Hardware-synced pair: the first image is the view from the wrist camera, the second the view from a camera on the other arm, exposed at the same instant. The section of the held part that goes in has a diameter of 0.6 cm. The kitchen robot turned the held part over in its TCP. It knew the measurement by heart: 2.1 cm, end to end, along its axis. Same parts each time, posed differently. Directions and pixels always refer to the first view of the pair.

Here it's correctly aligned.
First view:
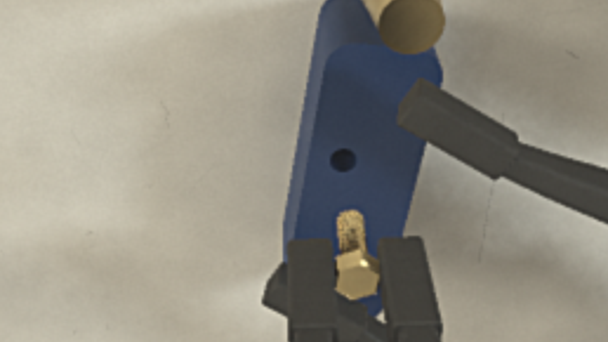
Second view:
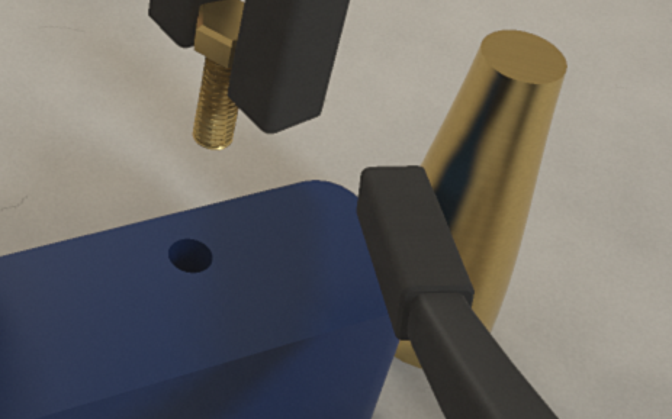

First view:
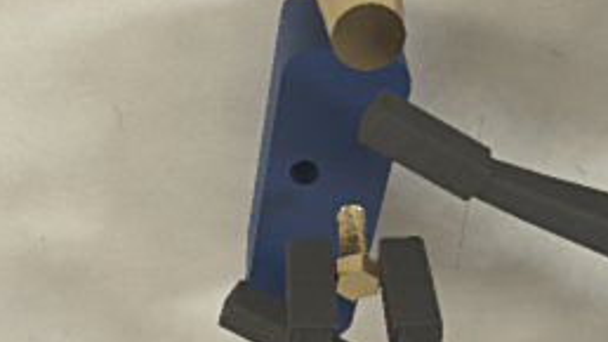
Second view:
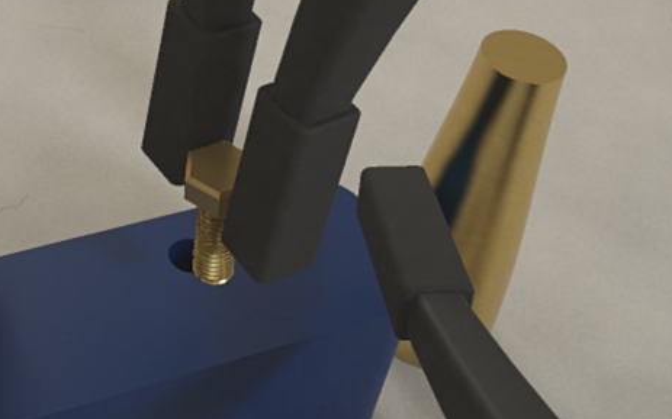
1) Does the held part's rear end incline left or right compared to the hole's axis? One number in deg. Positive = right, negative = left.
-1
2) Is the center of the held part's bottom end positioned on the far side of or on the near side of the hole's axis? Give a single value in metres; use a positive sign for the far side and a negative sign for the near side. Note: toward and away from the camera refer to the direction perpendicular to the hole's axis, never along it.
0.0052
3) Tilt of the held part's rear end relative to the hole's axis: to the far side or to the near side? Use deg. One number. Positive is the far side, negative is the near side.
5
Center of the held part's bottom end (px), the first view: (351, 213)
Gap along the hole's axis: 0.0099 m

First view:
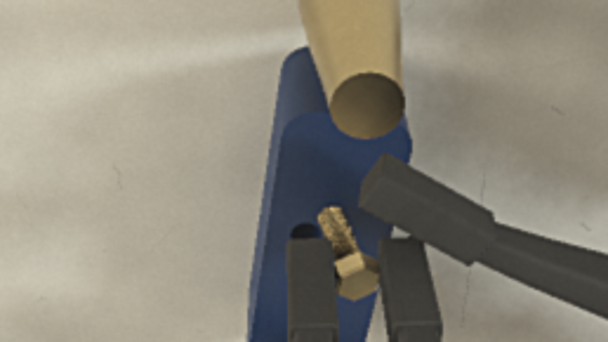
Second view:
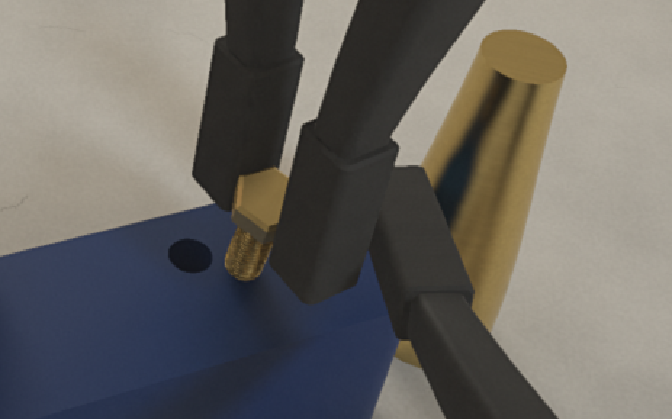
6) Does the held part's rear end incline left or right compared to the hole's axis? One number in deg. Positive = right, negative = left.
13
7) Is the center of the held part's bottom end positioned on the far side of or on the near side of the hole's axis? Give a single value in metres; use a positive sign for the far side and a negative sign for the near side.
-0.0056
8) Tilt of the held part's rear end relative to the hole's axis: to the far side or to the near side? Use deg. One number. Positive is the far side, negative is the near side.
8
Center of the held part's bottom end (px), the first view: (330, 215)
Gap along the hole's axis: 0.0009 m

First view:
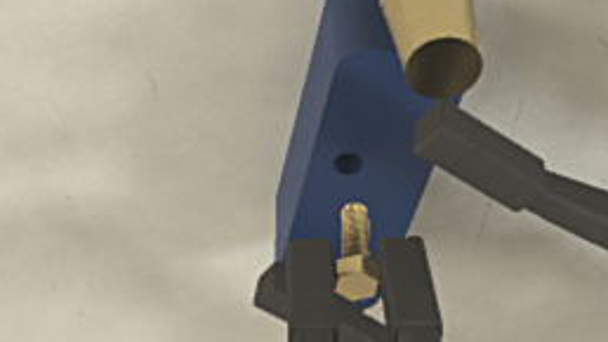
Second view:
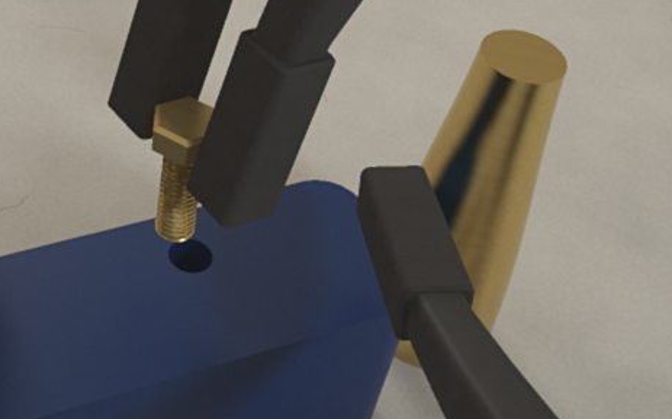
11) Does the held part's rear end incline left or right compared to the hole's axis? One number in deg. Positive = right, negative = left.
-2
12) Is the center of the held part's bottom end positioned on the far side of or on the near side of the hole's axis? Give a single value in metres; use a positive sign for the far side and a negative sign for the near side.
0.0054
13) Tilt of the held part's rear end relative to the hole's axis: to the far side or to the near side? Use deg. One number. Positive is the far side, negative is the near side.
0
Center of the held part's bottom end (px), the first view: (354, 211)
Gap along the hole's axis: 0.0101 m

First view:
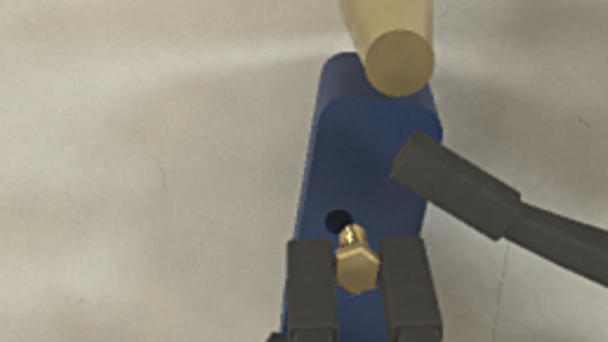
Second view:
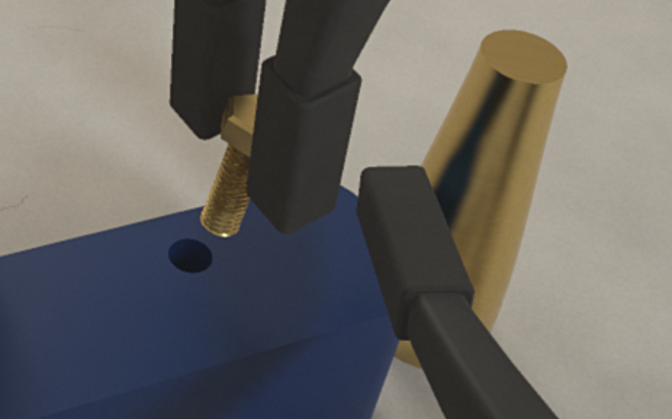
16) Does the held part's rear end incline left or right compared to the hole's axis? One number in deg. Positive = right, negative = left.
1
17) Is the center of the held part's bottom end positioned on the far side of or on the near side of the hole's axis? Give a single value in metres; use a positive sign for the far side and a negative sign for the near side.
-0.0015
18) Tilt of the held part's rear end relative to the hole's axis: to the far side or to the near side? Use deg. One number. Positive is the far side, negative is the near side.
-10
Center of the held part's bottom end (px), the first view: (353, 236)
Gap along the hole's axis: 0.0096 m

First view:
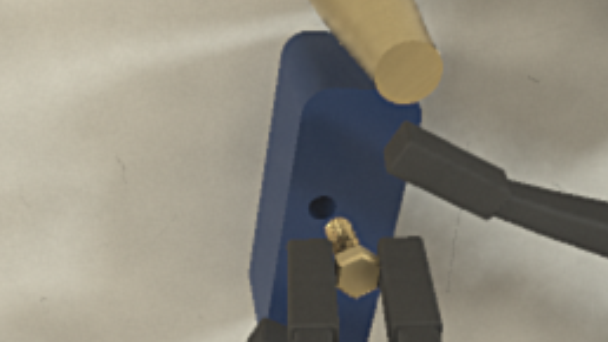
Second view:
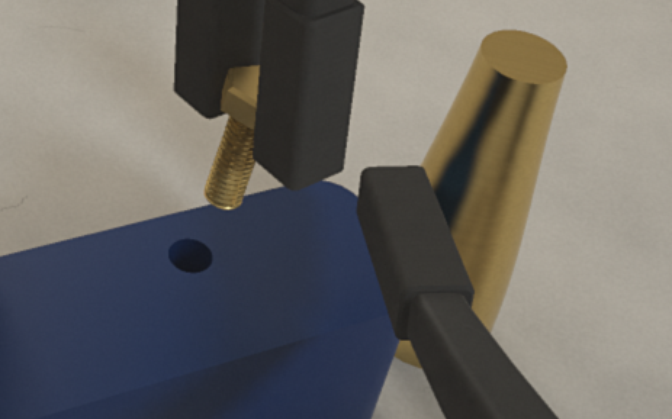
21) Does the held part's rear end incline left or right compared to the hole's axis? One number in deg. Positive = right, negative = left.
2
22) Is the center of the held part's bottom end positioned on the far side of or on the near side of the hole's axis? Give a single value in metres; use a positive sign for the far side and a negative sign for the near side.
-0.0025
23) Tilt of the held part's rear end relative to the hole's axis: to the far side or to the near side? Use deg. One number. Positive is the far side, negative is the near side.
-8
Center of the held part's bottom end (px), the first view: (338, 229)
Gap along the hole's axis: 0.0129 m
